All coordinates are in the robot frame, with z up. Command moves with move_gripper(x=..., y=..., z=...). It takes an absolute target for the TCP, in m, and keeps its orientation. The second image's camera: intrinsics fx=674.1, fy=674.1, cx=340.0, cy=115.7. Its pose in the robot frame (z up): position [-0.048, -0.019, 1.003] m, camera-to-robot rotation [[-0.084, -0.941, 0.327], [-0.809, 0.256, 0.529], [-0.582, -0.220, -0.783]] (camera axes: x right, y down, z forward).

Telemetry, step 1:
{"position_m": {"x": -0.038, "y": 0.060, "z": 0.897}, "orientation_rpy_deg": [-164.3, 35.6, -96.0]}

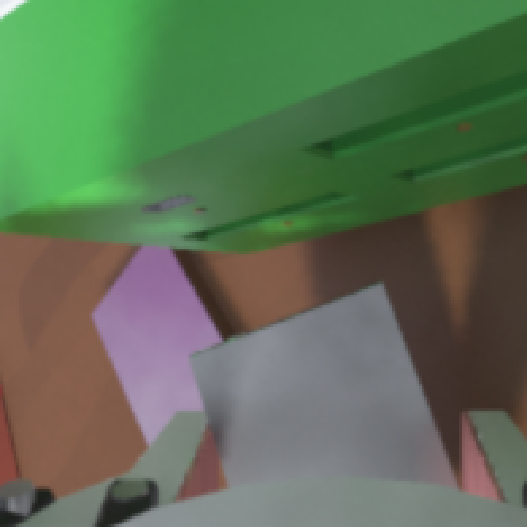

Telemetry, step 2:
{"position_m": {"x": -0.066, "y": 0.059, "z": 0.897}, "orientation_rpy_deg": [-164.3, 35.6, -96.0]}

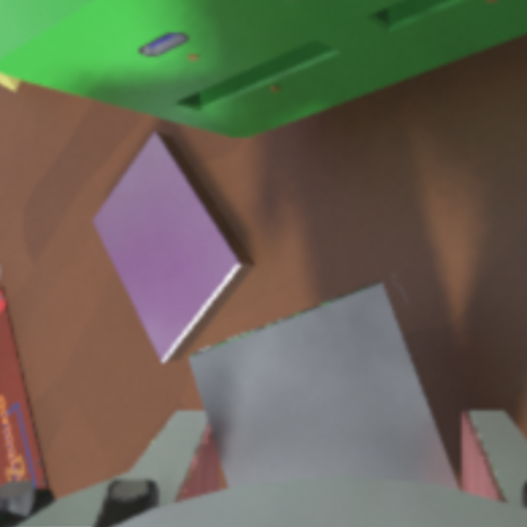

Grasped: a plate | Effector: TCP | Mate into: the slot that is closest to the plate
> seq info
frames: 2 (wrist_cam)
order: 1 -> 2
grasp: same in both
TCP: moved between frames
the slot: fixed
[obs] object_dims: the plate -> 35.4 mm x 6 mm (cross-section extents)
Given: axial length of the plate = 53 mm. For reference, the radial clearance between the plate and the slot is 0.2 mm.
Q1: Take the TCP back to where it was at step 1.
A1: move_gripper(x=-0.038, y=0.060, z=0.897)
